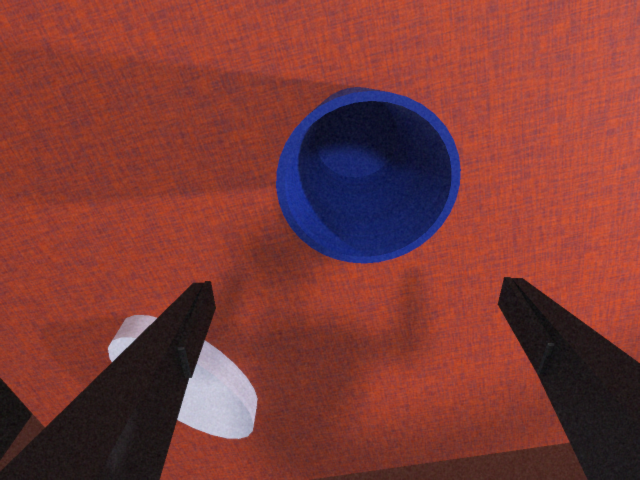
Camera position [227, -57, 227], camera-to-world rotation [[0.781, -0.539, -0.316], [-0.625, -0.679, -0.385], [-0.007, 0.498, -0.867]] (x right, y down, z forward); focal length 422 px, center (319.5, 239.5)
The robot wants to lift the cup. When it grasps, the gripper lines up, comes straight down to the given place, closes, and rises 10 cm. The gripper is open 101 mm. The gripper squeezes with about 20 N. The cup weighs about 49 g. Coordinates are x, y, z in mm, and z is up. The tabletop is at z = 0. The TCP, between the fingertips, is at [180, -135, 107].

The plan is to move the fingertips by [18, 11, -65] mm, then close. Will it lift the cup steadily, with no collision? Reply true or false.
true

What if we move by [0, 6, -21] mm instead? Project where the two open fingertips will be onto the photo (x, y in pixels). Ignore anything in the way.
[215, 252] and [473, 248]

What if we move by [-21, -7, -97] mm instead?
[235, 217] and [410, 214]

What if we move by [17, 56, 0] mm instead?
[116, 144] and [465, 137]

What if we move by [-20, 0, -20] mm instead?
[190, 289] and [436, 286]
